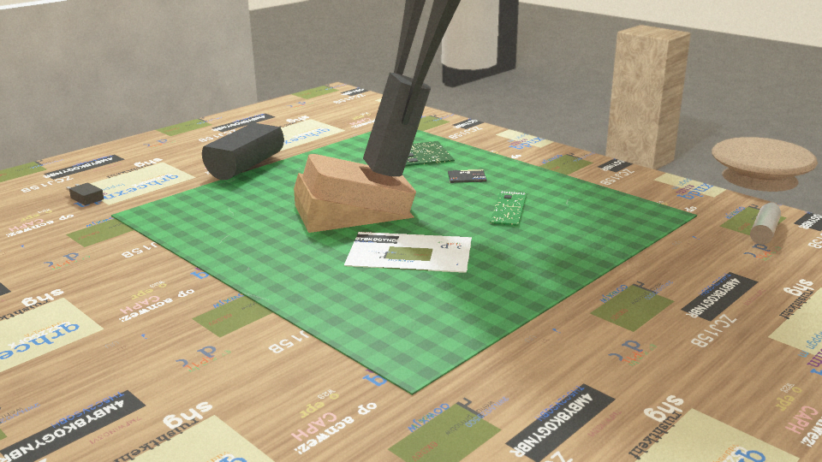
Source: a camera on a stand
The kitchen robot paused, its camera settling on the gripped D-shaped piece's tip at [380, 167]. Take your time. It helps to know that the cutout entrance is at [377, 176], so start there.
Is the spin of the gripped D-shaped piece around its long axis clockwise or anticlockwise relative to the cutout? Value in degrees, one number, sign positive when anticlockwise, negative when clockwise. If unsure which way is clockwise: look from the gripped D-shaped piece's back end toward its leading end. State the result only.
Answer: 0
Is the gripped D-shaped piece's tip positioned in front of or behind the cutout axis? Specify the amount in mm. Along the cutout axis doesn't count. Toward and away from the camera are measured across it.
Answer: Hard to tell from this view: probably between 9.0 mm in front and 3.0 mm behind. I'd look again from closer, or from another side.
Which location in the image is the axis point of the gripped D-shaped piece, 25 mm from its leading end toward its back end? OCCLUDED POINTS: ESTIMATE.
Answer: [389, 138]
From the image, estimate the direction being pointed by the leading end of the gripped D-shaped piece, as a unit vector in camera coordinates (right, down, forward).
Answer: [-0.31, 0.90, 0.31]
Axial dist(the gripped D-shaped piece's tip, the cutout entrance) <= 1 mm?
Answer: No
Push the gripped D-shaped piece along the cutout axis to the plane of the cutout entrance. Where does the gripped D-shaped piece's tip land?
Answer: [377, 176]
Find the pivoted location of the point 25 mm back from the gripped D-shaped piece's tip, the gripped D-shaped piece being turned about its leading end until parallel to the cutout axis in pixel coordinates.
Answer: [389, 138]
